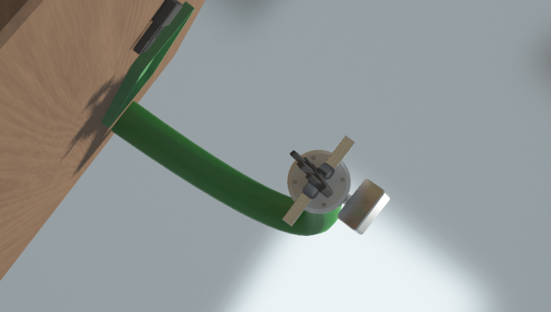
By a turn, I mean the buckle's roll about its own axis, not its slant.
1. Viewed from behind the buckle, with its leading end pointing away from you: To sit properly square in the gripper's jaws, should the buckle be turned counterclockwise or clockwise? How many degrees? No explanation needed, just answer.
clockwise, 15.7°
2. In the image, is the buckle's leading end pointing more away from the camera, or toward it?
toward
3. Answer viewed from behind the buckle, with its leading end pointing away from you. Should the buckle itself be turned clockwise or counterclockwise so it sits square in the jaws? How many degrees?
clockwise, 15.7°
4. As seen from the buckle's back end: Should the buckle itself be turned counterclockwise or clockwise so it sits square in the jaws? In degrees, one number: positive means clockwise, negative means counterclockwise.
15.7
